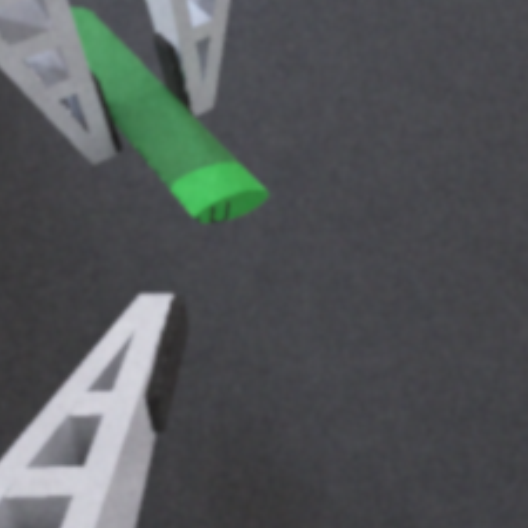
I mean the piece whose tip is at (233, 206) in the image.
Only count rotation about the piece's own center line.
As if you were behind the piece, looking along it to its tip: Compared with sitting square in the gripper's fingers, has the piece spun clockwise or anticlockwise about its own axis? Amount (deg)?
Anticlockwise, 16°
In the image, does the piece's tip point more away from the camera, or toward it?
Toward
